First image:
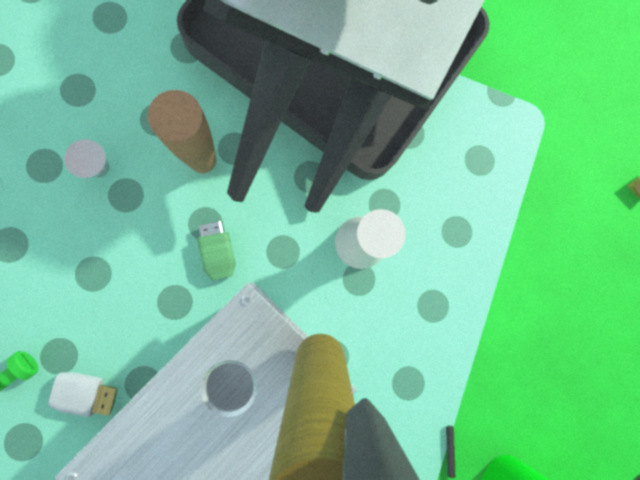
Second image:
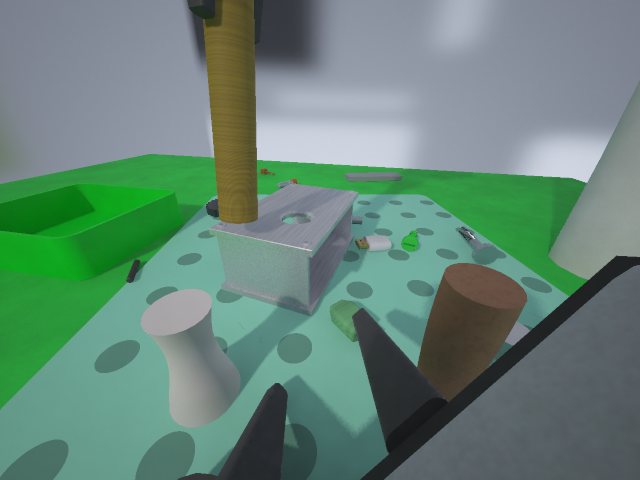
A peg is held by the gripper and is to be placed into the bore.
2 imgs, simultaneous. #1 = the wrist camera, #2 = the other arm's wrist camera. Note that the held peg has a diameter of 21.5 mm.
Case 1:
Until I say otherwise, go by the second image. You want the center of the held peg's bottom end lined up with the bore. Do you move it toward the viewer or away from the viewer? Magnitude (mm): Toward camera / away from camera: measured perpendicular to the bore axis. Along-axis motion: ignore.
away, 22.3 mm

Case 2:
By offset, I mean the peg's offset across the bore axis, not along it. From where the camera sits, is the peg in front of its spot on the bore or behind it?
in front

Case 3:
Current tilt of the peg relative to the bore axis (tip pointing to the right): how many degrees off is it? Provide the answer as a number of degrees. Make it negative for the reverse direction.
-5

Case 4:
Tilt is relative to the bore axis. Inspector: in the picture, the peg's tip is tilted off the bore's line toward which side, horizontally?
Left

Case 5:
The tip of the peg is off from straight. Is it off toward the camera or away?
toward

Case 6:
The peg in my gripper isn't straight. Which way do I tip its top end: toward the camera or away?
Toward the camera.

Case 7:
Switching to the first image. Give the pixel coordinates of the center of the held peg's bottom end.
(320, 357)

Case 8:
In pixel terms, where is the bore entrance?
(229, 388)

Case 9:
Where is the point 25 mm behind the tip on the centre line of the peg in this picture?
(320, 375)

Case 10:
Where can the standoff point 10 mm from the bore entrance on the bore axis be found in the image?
(226, 393)

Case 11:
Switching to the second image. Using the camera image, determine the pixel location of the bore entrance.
(297, 216)

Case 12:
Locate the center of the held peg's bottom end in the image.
(239, 217)

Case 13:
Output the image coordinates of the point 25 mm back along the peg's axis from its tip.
(236, 173)

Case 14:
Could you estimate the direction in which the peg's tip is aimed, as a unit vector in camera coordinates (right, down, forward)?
[-0.08, 0.93, 0.37]

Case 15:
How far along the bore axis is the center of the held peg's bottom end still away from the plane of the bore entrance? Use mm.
11.2 mm

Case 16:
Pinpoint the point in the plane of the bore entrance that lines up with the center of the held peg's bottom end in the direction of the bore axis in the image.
(241, 234)

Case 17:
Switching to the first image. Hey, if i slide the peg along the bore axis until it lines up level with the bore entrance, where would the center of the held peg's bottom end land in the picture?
(318, 353)
